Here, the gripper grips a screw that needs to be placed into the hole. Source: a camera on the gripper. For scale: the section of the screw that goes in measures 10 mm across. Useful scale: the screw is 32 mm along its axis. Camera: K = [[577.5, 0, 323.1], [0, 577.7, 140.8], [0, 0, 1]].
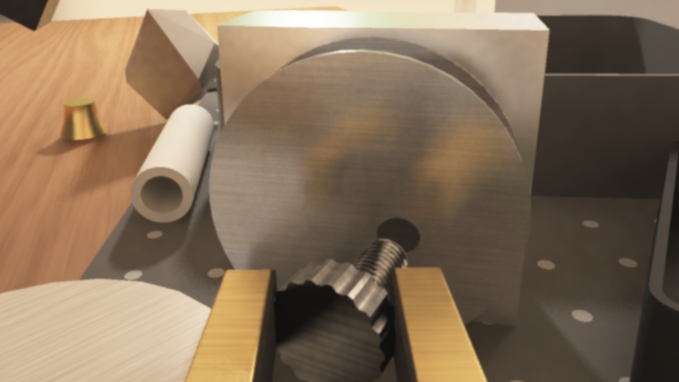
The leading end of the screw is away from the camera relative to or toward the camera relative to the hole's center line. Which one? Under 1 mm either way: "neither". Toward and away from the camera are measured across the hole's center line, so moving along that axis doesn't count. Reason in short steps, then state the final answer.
Tip at (387, 257), hole at (397, 237)
Gap along the axis ≈ 6.9 mm
Pushed straight in, it lands at (391, 242)
Its miss has a component of 6.1 px away from the camera
Scale that way ≈ 3.7 px/mm
Offset = 6.1 / 3.7 = 1.6 mm
=> Away
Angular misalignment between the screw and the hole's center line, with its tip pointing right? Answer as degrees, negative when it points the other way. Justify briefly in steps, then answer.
Tip at (387, 257)
30 mm back along its center line: (327, 333)
If it were straight, that would be at (369, 343)
The difference has a component of 43.2 px left
At about 5.54 px/mm, that's 43.2 / 5.54 = 7.8 mm
Its rear end leans asin(7.8 / 30) = 15° that way, so its tip points right
=> 15
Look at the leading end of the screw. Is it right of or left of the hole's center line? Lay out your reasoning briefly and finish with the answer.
Tip at (387, 257), hole at (397, 237)
Gap along the axis ≈ 6.9 mm
Pushed straight in, it lands at (391, 242)
Its miss has a component of 5.7 px left
Scale that way ≈ 4.26 px/mm
Offset = 5.7 / 4.26 = 1.3 mm
=> Left
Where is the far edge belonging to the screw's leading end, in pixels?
(384, 274)
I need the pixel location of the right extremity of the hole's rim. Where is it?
(419, 242)
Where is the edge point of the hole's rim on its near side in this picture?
(401, 218)
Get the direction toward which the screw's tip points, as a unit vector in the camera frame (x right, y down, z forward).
[0.46, -0.30, 0.84]
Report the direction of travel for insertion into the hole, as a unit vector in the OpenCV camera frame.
[0.21, -0.33, 0.92]
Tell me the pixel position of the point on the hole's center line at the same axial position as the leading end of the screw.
(395, 252)
